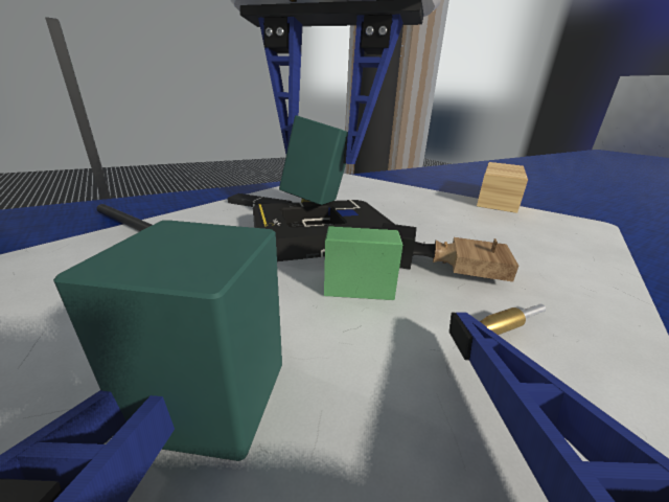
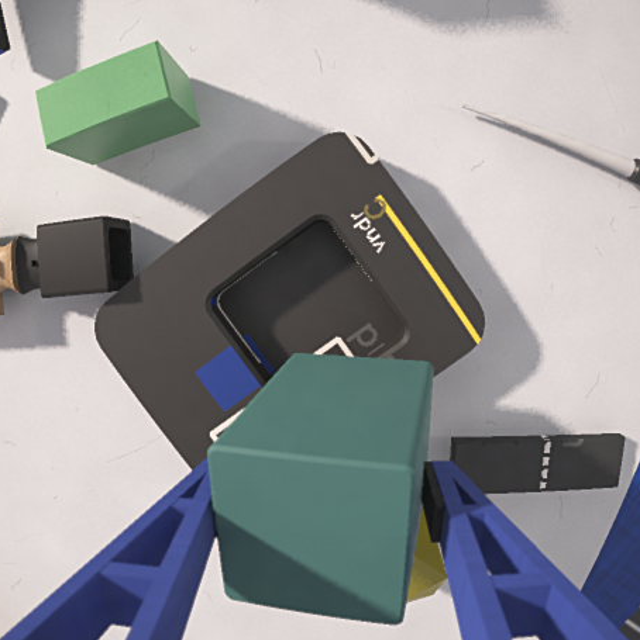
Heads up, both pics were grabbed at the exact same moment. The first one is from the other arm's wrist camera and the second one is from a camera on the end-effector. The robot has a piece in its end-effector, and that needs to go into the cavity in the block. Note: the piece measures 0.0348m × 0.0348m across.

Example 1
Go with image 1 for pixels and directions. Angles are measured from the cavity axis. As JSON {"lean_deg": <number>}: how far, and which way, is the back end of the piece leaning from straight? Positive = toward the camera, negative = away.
{"lean_deg": -4}
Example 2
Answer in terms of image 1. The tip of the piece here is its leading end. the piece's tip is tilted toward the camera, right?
yes
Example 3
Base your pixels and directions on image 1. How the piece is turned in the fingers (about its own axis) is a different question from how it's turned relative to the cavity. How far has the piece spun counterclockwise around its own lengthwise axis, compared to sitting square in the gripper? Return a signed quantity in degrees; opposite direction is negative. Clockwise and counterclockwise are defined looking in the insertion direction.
1
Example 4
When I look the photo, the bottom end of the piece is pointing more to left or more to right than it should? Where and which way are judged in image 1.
left
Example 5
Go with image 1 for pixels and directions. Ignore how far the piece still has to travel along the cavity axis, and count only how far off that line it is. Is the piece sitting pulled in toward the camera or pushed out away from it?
Pushed out away from the camera, 28.7 mm.
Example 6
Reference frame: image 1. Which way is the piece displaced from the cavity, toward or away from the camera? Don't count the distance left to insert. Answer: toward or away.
away
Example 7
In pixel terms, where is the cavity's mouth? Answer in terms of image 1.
[312, 215]
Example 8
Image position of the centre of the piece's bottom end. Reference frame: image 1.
[308, 195]
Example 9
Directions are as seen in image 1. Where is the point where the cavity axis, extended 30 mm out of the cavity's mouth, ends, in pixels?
[312, 171]
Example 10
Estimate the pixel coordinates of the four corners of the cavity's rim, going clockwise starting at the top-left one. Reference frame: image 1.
[280, 208], [330, 205], [346, 222], [289, 227]
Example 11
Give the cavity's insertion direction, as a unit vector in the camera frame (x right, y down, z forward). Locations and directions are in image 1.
[-0.05, 0.90, 0.44]
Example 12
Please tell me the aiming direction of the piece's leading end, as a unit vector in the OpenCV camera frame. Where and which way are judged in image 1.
[-0.28, 0.90, 0.34]
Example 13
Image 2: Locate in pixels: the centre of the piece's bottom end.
[360, 422]
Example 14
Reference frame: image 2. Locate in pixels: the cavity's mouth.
[306, 317]
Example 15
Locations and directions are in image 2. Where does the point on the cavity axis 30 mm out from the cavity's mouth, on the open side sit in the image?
[297, 332]
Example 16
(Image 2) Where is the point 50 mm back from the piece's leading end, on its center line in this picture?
[310, 539]
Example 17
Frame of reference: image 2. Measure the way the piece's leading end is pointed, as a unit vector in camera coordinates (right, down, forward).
[0.23, -0.31, 0.92]
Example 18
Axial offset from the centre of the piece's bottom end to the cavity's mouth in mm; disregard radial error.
5.9 mm
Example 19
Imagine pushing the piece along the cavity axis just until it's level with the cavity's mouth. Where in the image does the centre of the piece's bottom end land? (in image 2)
[359, 415]
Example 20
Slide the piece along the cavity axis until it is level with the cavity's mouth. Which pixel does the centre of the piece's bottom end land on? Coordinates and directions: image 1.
[308, 202]
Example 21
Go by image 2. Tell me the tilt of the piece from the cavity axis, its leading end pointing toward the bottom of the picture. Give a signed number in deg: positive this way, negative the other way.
-9
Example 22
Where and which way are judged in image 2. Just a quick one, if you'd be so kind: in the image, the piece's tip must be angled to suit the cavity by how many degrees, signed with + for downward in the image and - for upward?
+9°
